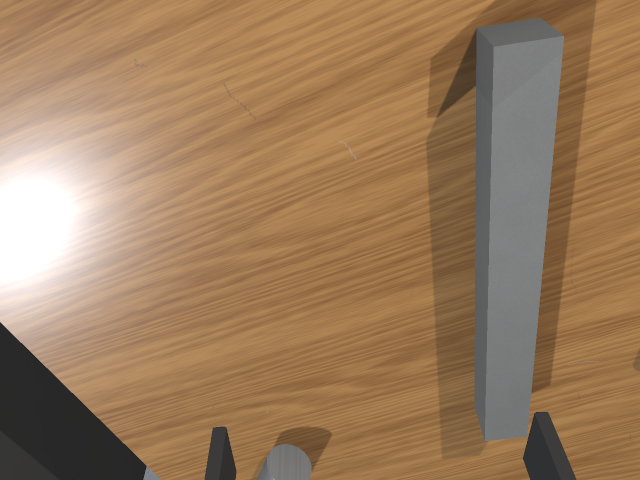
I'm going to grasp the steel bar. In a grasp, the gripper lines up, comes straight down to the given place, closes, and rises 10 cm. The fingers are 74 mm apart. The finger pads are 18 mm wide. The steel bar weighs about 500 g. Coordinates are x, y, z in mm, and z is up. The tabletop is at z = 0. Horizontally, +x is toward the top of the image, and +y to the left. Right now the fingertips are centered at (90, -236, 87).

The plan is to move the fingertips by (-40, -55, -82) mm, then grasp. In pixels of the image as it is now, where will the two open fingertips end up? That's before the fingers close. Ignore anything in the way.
(396, 330) and (577, 321)

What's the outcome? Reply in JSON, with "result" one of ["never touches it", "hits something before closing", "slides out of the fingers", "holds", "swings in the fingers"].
{"result": "holds"}
